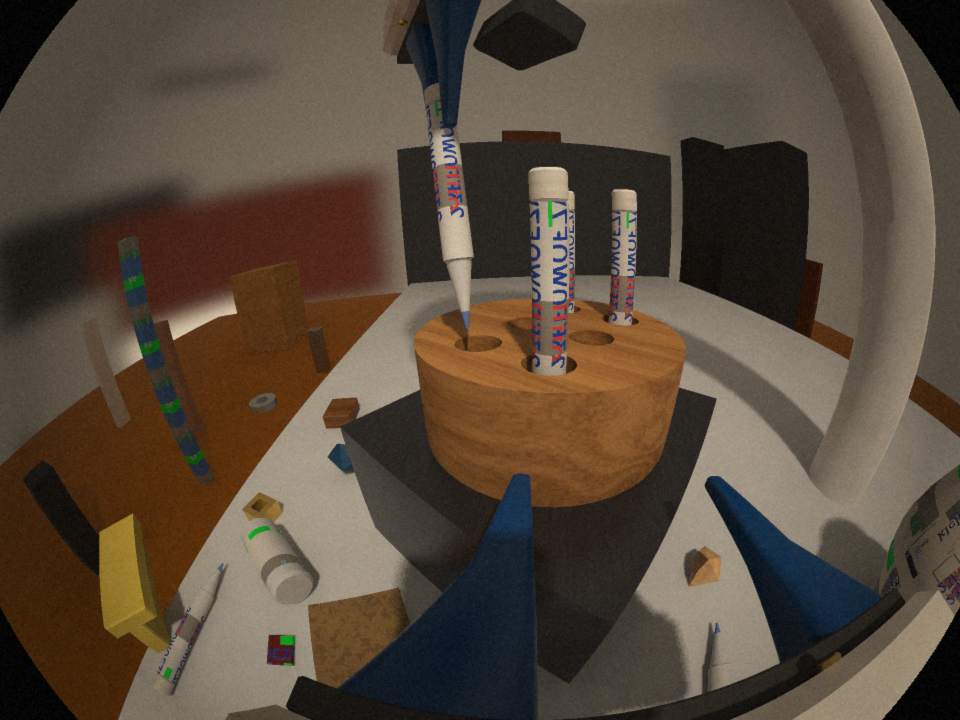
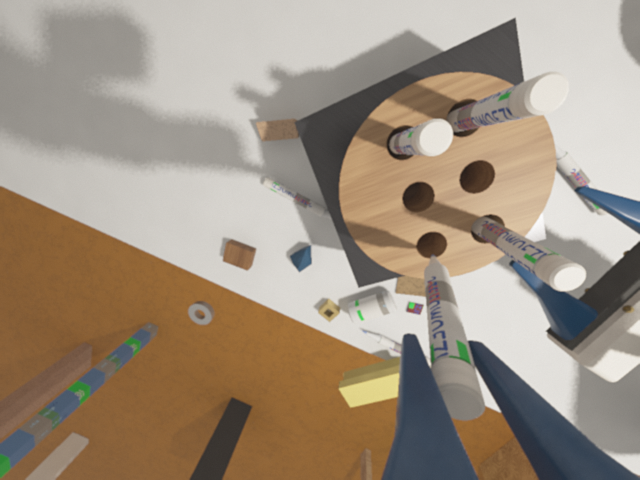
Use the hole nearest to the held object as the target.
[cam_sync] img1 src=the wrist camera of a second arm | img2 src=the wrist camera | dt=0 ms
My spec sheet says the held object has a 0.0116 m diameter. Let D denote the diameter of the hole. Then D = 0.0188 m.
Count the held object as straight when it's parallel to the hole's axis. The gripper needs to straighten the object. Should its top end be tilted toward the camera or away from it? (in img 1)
toward
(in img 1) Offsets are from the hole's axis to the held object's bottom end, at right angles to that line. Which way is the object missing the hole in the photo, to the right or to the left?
It's missing it to the left.
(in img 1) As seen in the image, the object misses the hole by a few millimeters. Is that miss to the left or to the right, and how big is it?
To the left, 3.9 mm
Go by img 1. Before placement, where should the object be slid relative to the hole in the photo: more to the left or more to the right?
It should be slid more to the right.
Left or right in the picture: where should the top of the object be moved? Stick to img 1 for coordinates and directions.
Right
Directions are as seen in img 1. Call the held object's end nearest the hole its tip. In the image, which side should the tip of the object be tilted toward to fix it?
Left
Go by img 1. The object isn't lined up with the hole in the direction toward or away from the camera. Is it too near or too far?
Too near
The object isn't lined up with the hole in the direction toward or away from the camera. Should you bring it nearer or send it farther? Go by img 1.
Farther
